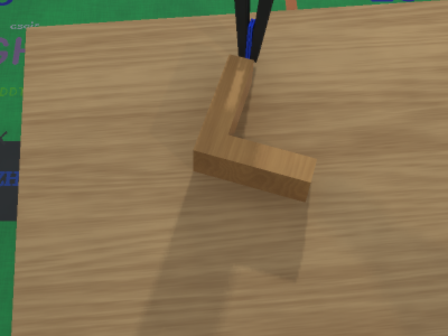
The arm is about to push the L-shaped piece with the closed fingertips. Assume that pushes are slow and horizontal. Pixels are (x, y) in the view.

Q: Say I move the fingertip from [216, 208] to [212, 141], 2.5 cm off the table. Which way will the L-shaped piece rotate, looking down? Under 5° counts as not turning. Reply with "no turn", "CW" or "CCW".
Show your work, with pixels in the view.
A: In the view, it goes mostly up.
The center of mass is at [241, 136]. Projected to the push's height, it's at [242, 129].
The push's line passes left of the center of mass.
Pushing up, left of the center of mass, turns it clockwise.
Answer: CW
